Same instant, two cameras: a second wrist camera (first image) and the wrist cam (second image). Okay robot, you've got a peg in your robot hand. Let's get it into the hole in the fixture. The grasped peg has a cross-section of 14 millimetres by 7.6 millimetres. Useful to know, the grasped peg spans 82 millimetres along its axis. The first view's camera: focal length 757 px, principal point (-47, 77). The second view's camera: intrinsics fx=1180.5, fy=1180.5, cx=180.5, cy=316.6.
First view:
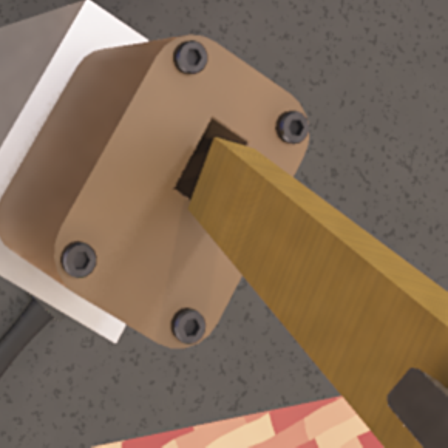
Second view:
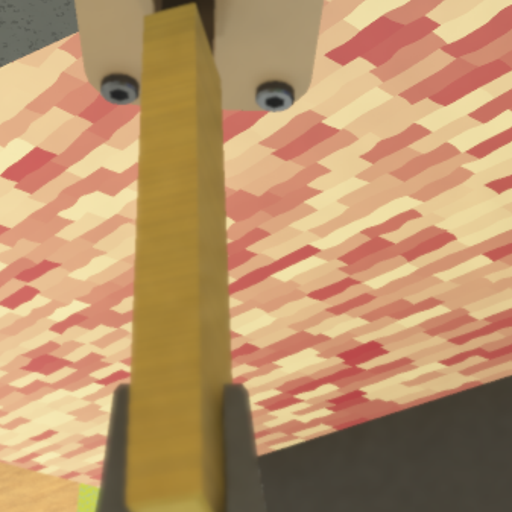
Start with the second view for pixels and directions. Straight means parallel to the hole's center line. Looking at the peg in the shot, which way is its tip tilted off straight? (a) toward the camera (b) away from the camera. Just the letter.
b
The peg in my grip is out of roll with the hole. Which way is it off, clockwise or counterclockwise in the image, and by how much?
Counterclockwise, by 17°.
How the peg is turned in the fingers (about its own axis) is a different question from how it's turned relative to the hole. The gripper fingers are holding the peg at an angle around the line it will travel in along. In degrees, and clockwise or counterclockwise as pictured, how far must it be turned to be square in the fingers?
17 degrees, clockwise
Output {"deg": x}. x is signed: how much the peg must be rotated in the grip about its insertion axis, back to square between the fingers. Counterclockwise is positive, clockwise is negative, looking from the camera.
{"deg": -17}
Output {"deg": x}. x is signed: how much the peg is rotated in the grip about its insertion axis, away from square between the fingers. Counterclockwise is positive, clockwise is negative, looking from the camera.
{"deg": 17}
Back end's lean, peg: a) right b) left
a
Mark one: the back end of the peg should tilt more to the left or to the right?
left
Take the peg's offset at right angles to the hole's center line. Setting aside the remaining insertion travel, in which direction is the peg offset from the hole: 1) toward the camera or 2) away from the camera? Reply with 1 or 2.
1
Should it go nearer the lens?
No
